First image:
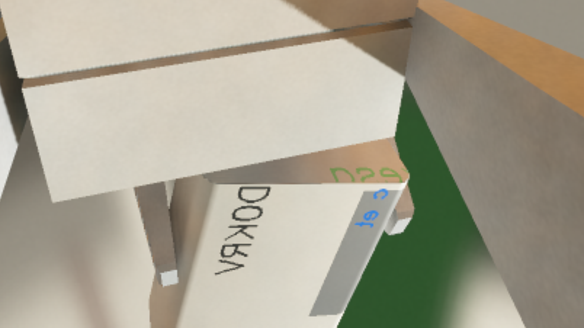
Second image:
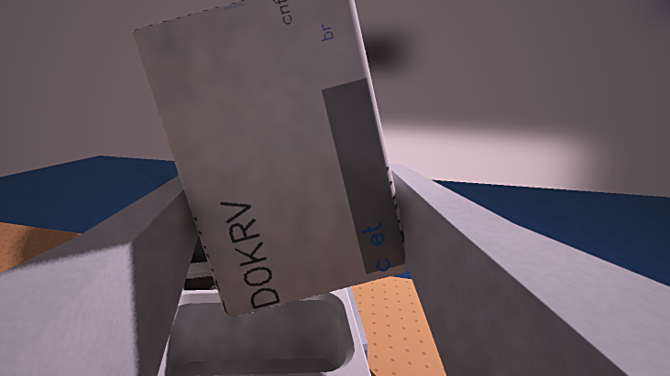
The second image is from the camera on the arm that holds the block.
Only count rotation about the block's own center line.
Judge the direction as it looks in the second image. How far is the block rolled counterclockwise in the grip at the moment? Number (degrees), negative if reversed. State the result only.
1.8
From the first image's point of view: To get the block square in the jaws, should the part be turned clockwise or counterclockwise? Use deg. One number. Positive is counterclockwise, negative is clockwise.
1.8
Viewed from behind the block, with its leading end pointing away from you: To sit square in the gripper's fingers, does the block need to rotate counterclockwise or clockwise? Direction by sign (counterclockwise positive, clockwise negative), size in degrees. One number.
-1.8
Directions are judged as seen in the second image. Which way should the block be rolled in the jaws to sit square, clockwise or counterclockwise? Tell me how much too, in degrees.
1.8° clockwise
